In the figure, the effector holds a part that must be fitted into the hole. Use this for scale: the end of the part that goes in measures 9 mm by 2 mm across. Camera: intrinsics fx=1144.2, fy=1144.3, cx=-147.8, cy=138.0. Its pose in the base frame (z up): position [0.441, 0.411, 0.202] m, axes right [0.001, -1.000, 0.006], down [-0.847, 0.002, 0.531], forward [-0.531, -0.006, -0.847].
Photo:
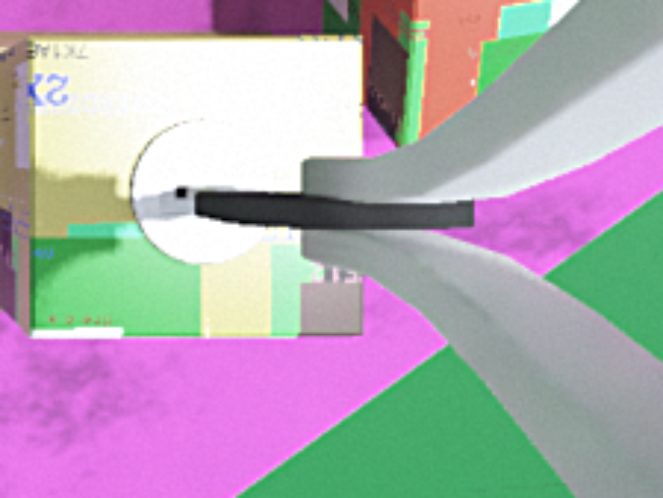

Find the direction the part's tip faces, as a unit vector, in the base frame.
[-0.54, 0.00, -0.84]
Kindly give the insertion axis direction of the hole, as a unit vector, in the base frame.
[-0.53, 0.00, -0.84]
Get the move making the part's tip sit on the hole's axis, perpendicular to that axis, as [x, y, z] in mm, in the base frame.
[0.0, -0.1, 0.0]
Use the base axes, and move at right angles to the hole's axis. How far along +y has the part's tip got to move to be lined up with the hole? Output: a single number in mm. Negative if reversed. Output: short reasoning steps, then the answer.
Move down in the image ≈ 0.0 mm, along [-0.84, 0.14, 0.53]
Move farther from the camera ≈ 0.1 mm, along [-0.12, -0.99, 0.07]
y: 0.0 × 0.14 + 0.1 × -0.99 = -0.1 mm
Answer: -0.1
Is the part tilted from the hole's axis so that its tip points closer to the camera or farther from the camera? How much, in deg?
0°
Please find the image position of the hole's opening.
(205, 192)
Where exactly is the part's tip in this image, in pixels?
(206, 192)
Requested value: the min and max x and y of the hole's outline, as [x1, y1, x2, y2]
[175, 184, 234, 199]
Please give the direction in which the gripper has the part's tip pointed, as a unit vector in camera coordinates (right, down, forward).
[-0.01, 0.00, 1.00]
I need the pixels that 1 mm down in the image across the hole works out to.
6.4
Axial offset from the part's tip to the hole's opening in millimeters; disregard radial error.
0.9 mm
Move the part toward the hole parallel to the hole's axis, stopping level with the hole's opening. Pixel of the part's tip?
(204, 191)
